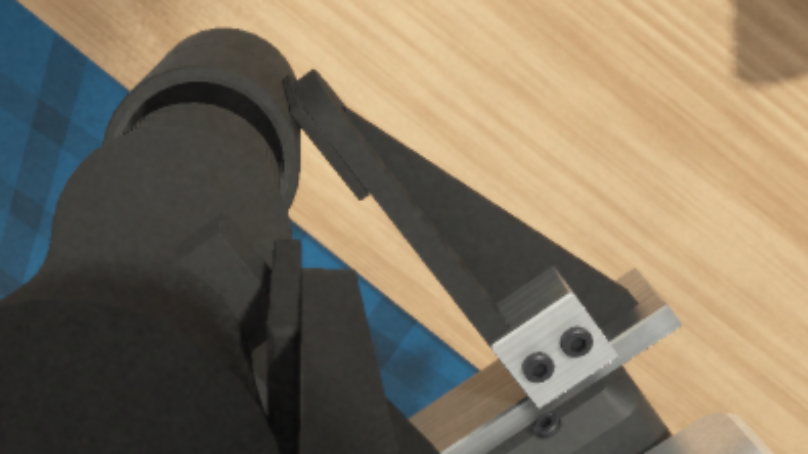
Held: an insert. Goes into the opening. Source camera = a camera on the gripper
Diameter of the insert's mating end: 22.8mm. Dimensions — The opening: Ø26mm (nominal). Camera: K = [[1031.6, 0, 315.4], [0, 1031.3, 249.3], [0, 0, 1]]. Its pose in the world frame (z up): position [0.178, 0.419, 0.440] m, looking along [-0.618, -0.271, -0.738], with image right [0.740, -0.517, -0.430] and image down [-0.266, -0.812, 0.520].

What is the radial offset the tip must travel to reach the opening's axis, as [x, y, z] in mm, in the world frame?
[-2.6, -1.6, 1.5]
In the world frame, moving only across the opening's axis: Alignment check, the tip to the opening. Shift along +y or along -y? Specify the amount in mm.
-y, 1.6 mm
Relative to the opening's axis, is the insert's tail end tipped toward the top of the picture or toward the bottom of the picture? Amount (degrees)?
0 deg
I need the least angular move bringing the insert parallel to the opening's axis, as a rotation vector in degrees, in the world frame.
[0, 0, 0]
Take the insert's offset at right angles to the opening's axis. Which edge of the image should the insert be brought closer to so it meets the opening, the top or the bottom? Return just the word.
bottom
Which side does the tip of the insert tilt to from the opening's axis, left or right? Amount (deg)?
0 deg
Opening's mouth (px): (200, 166)
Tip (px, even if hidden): (195, 186)
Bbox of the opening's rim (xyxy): [117, 82, 283, 245]
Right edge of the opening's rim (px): (283, 165)
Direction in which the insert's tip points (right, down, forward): [-0.01, -0.31, 0.95]
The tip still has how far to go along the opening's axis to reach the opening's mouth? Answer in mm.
Unclear from nearly end-on: about 14 to 31 mm. A look from the side would settle it.
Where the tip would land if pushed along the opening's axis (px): (211, 147)
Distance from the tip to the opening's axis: 3.4 mm
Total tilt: 0 deg
